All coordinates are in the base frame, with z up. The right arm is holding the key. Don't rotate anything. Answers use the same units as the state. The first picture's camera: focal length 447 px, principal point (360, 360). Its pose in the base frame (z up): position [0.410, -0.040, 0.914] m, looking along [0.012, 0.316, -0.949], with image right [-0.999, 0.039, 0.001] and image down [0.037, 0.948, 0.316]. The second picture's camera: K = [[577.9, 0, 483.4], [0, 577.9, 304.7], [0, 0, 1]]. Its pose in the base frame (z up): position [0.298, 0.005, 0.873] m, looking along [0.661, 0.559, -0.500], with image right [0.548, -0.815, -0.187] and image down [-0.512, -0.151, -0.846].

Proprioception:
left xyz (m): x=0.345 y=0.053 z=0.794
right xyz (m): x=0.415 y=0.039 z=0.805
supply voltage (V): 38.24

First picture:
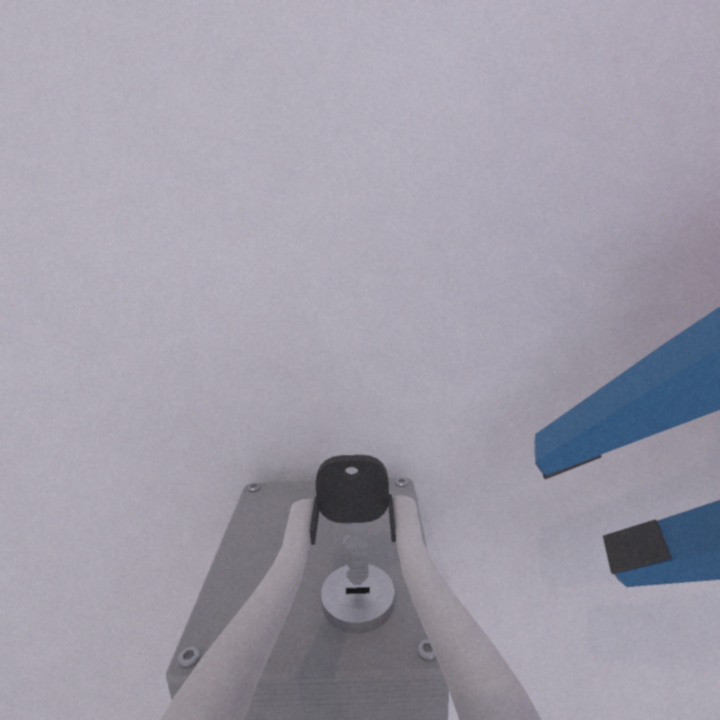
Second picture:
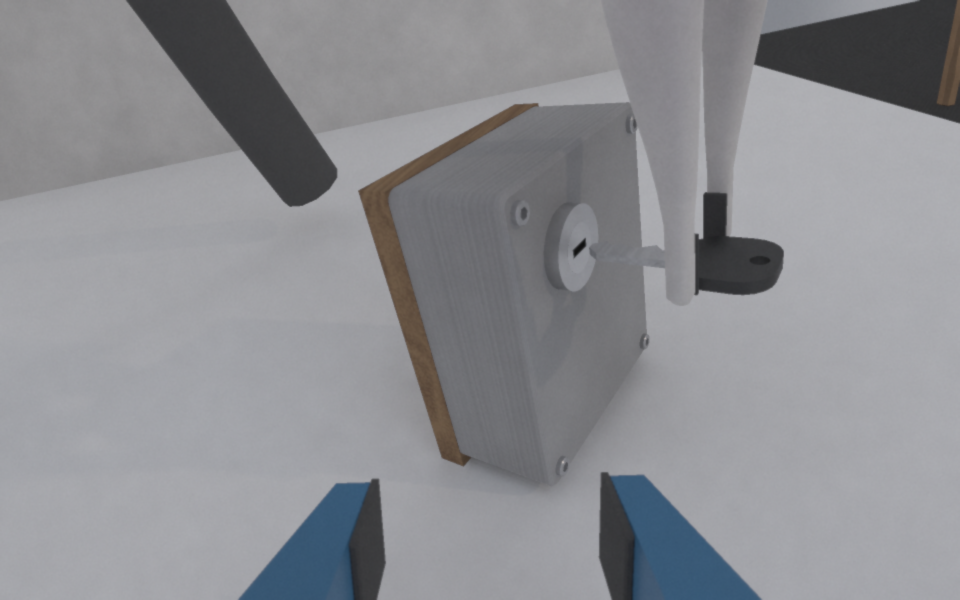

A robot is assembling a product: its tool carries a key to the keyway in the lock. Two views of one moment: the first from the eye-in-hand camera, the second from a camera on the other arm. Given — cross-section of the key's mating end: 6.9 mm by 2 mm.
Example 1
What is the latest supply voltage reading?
38.24 V
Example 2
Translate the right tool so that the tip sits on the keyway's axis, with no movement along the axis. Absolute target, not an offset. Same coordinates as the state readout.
x=0.415 y=0.039 z=0.805
